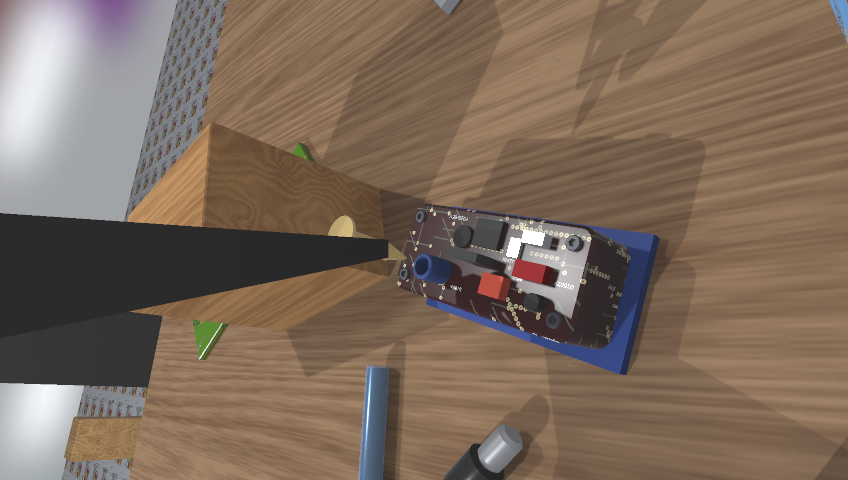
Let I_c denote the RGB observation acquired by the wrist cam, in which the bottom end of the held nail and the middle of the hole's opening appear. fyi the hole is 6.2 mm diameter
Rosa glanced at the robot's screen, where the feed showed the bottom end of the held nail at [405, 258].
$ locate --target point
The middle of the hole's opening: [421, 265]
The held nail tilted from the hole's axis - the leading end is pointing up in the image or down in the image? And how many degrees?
2° down
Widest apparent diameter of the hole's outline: 19 px
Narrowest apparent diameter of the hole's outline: 13 px
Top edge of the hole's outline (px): [424, 256]
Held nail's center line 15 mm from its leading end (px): [369, 245]
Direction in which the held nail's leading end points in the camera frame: [0.69, 0.28, 0.67]
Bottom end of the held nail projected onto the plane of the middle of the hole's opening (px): [422, 262]
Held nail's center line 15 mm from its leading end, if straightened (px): [369, 247]
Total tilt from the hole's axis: 2°
